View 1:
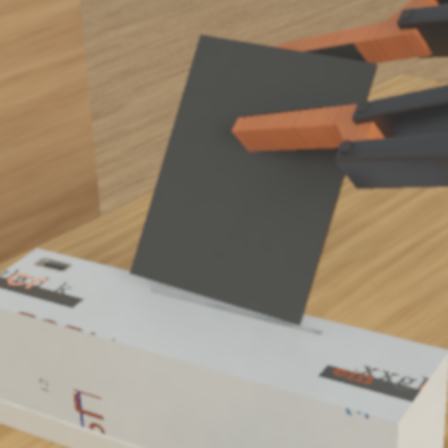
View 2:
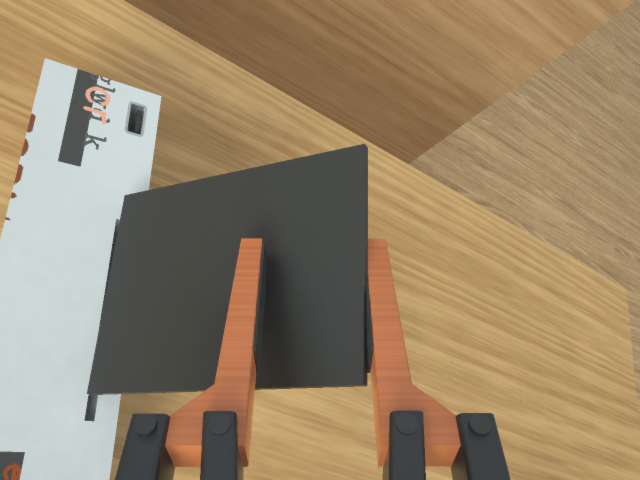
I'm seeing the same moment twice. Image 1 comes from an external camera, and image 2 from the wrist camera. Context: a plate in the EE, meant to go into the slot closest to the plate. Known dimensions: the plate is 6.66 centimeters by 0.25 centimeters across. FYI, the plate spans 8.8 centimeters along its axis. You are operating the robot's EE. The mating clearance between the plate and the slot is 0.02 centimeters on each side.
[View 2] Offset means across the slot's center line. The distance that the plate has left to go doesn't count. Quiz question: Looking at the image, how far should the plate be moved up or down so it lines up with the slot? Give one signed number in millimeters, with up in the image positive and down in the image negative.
-7.2 mm

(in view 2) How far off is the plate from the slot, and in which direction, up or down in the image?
7.2 mm up
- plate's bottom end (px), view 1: (211, 298)
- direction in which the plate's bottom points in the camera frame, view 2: [-0.91, 0.13, 0.40]
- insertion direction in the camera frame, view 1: [0.07, 0.88, 0.48]
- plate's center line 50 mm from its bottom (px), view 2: (240, 271)
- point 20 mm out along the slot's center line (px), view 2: (120, 295)

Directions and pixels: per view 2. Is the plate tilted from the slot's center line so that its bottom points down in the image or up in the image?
up

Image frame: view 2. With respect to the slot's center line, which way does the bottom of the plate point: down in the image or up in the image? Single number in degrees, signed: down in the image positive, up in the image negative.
-2
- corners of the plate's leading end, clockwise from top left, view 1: (130, 274), (133, 275), (299, 325), (296, 325)
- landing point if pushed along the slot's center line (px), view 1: (211, 306)

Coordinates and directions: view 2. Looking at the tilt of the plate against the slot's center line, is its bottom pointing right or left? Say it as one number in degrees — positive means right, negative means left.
-34
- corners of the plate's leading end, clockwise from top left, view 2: (123, 196), (129, 199), (92, 393), (86, 392)
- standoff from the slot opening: 3.0 mm
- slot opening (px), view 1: (231, 310)
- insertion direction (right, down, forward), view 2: [-0.51, 0.35, 0.78]
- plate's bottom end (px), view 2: (109, 288)
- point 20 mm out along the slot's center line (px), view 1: (229, 258)
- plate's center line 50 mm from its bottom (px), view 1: (253, 157)
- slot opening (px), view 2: (106, 312)
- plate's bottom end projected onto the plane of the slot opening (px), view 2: (107, 291)

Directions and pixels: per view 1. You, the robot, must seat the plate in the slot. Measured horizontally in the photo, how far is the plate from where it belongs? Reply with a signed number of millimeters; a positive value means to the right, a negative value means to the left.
-6.6 mm

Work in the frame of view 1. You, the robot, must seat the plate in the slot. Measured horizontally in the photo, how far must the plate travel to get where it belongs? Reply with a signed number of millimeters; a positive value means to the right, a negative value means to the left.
+6.6 mm
